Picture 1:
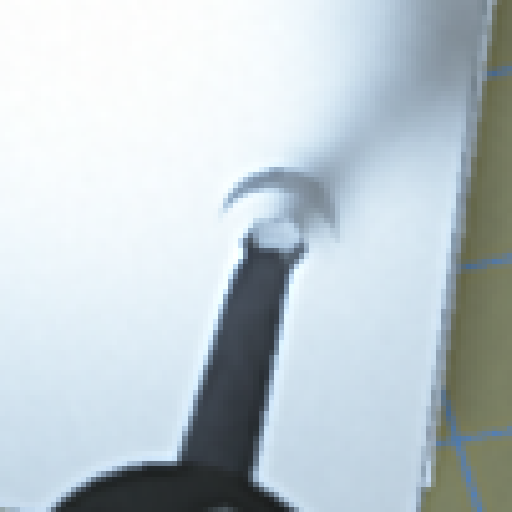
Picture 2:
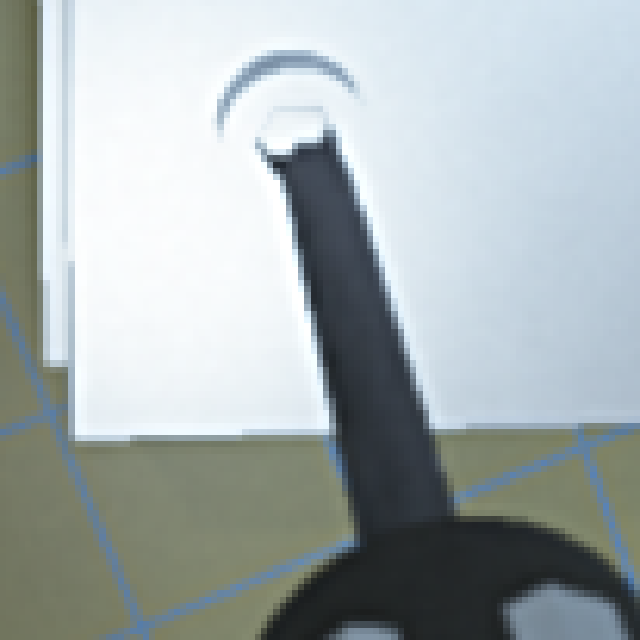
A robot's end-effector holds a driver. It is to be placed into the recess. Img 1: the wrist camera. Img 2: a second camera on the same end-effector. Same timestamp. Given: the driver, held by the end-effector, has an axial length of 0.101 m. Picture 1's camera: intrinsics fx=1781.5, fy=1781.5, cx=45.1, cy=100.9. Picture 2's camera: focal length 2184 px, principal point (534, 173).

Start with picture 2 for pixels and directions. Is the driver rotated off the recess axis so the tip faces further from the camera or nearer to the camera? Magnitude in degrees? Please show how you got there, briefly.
Tip at (314, 168)
50 mm back along its center line: (411, 544)
If it were straight, that would be at (414, 474)
The difference has a component of 66.5 px further from the camera
At about 18.56 px/mm, that's 66.5 / 18.56 = 3.6 mm
Its rear end leans asin(3.6 / 50) = 4° that way, so its tip points nearer to the camera
Final answer: Nearer, 4 degrees
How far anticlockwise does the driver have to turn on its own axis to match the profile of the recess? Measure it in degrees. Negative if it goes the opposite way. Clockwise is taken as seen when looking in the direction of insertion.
-3
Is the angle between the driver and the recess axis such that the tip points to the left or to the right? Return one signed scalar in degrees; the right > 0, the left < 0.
1
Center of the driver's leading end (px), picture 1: (262, 271)
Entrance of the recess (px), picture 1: (273, 247)
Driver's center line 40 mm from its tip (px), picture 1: (219, 451)
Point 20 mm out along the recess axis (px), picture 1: (256, 336)
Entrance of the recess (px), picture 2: (297, 143)
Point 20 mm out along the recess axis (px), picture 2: (326, 232)
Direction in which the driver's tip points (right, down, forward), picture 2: [-0.19, -0.37, 0.91]
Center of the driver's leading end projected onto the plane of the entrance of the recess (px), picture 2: (305, 144)
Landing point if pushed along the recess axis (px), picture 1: (267, 246)
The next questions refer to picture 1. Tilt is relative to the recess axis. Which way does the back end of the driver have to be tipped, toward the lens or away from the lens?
Away from the lens
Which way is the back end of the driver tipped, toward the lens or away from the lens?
Toward the lens
